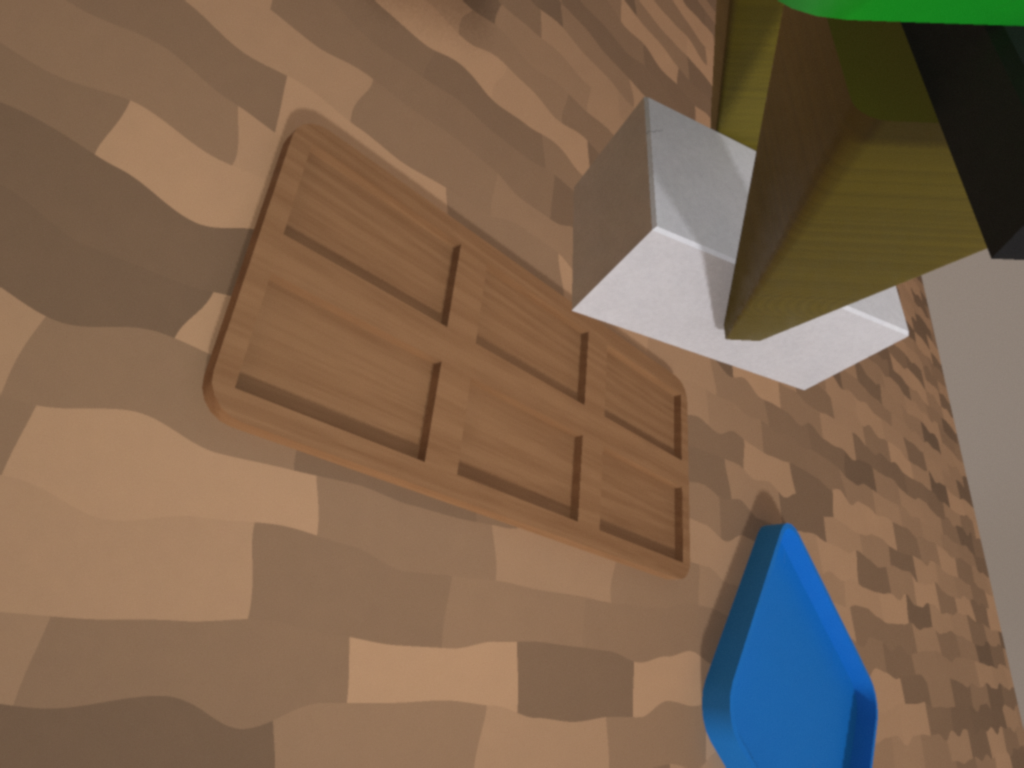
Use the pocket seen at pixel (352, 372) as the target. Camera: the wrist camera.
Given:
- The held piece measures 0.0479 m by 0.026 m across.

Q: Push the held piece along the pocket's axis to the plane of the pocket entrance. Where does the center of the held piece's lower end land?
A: (405, 397)
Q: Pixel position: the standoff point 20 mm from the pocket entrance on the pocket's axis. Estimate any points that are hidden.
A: (402, 350)
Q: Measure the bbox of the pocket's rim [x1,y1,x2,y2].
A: [234, 272, 441, 462]
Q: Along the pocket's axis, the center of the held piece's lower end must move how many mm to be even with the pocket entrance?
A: 82.3 mm
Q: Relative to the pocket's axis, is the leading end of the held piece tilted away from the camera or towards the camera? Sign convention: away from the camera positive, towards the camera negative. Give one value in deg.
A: 13
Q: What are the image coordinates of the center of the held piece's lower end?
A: (689, 292)
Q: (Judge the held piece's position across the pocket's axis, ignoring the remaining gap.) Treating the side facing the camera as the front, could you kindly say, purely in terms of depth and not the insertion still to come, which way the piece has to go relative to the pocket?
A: Toward the front
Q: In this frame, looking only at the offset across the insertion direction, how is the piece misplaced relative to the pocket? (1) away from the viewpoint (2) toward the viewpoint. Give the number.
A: 1
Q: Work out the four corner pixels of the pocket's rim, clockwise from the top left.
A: (271, 272), (441, 361), (424, 462), (234, 387)
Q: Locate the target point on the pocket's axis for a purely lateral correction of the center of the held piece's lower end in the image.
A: (635, 244)
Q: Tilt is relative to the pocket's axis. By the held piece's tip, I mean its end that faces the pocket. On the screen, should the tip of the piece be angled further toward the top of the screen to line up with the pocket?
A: Yes
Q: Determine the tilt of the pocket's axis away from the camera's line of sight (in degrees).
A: 36°
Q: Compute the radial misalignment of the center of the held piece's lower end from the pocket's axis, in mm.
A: 16.4 mm
